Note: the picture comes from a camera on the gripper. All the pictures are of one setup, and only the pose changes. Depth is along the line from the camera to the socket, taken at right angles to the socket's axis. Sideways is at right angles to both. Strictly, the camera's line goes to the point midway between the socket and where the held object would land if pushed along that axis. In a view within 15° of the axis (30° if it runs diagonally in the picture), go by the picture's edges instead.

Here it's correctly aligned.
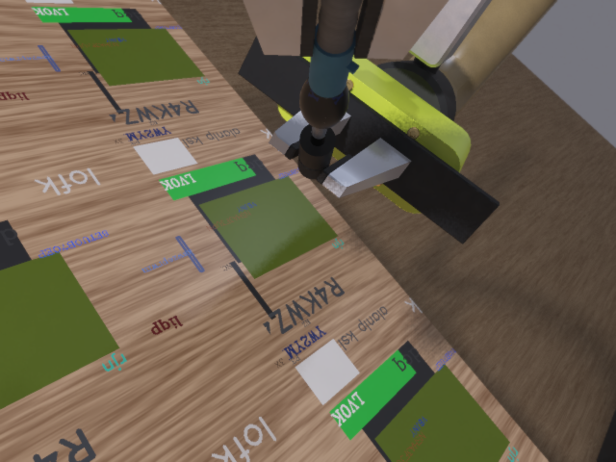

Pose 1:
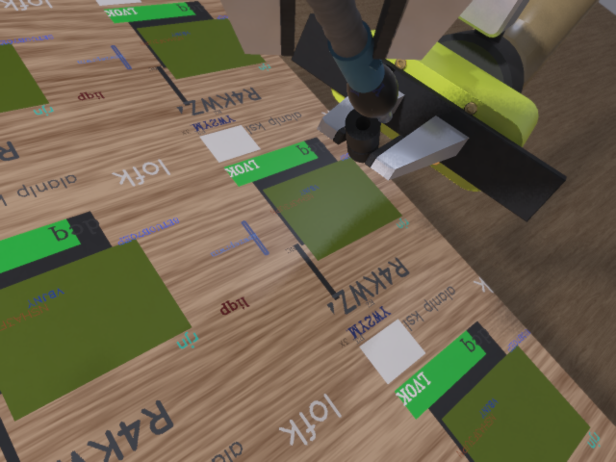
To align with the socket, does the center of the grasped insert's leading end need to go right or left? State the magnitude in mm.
left, 6.1 mm
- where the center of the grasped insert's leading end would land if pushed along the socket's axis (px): x=384, y=124

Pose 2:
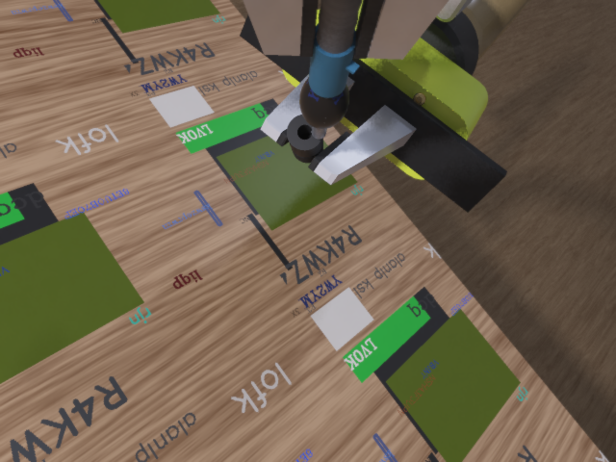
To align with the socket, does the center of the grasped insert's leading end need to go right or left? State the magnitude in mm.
left, 4.0 mm
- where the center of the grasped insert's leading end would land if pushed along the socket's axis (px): x=318, y=135

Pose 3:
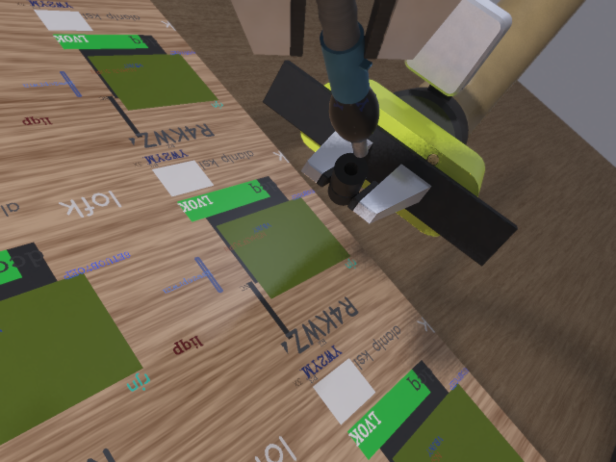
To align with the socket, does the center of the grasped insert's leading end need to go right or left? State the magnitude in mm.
left, 1.0 mm
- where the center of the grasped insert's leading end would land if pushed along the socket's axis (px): x=353, y=170

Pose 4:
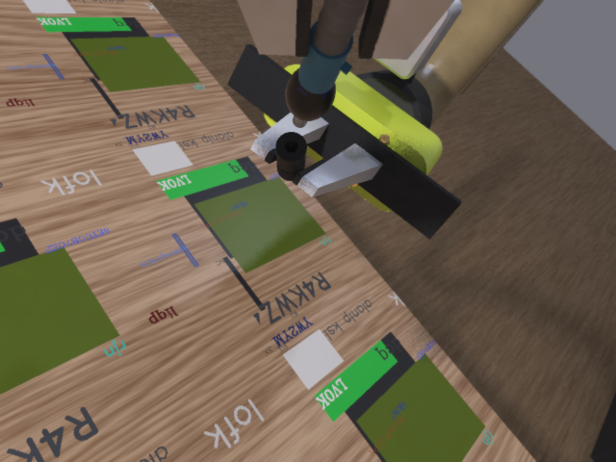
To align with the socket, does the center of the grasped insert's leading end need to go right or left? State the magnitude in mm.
left, 2.1 mm
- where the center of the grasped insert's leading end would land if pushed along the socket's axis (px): x=297, y=153

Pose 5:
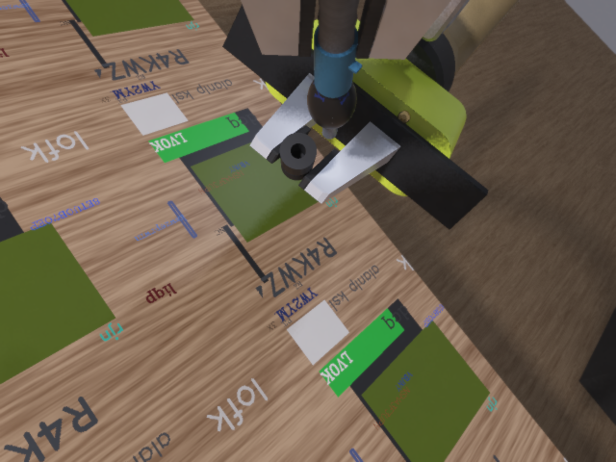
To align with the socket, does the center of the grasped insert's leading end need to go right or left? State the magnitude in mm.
left, 8.6 mm
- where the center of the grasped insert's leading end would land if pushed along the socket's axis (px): x=329, y=134

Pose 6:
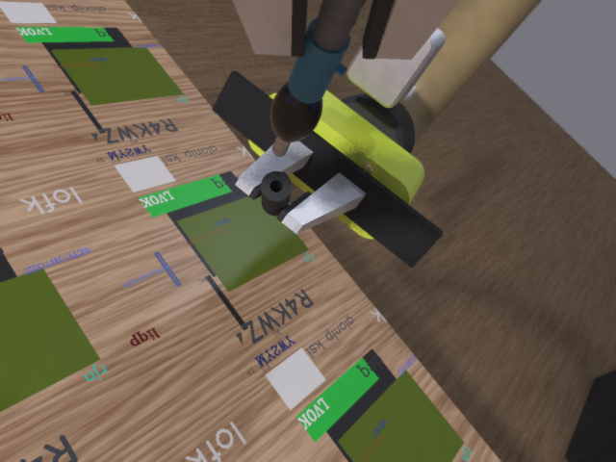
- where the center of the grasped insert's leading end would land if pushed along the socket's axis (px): x=276, y=183

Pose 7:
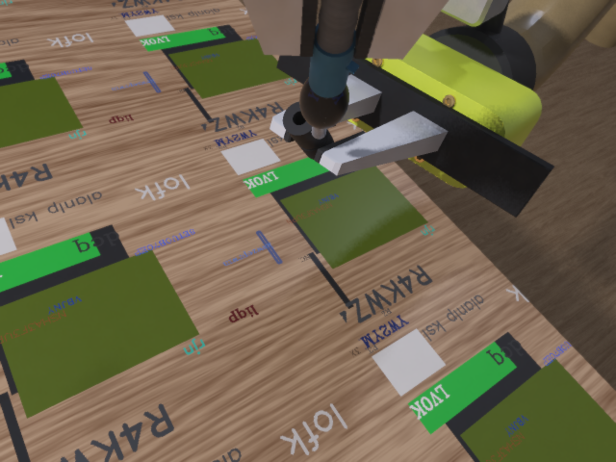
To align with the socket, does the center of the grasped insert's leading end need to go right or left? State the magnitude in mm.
left, 5.9 mm
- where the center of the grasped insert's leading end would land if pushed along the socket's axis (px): x=320, y=135
